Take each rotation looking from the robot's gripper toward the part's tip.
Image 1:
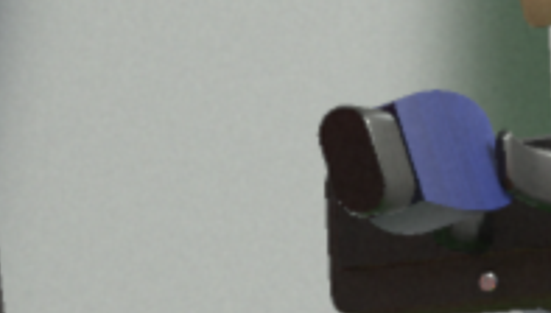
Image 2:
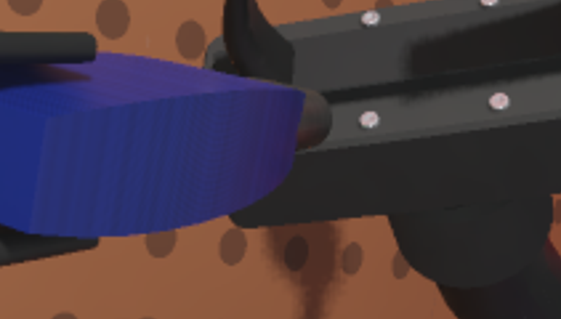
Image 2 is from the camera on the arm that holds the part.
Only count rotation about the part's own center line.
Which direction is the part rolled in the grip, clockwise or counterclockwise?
Clockwise
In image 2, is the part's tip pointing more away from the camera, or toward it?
Away
